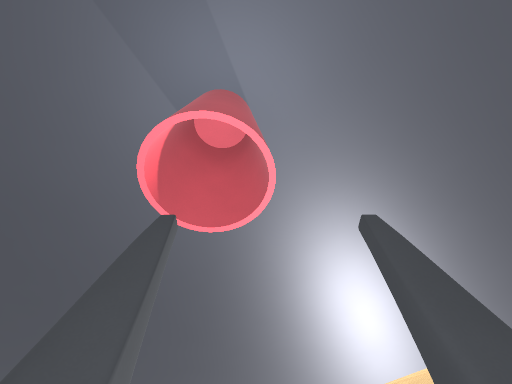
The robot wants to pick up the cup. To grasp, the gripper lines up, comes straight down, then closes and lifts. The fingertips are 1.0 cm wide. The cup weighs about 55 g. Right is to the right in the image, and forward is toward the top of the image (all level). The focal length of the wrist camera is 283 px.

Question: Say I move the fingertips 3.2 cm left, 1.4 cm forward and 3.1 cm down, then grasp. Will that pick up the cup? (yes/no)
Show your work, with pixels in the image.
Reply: Open fingertips: (122, 162) and (282, 163)
Their height above the table: 8.3 cm
Way in: clear.
The fingers overlap it by 0.8 cm from their tips.
Width at the pads: 6.7 cm
Once gripped, the pads press on it about 10° from head-on.
Weight: about 55 g
Center of mass: (216, 143), 0.5 cm horizontally from the middle of where it's gripped
The pads can hold that.
Answer: yes
